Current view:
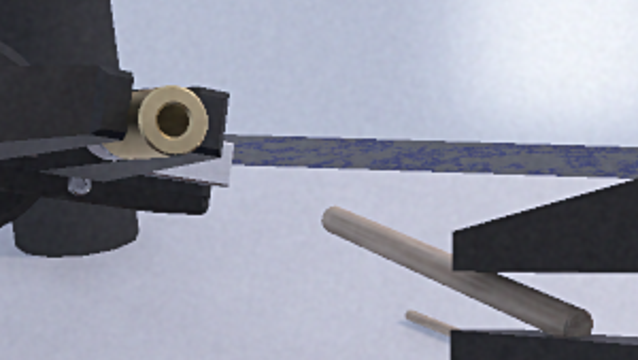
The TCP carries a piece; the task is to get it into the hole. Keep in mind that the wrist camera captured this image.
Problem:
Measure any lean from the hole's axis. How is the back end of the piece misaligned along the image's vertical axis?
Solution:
Tilted down
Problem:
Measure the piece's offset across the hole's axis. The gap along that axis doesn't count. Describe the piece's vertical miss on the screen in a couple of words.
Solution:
Too far down
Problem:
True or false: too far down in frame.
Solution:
True
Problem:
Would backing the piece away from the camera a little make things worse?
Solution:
Yes
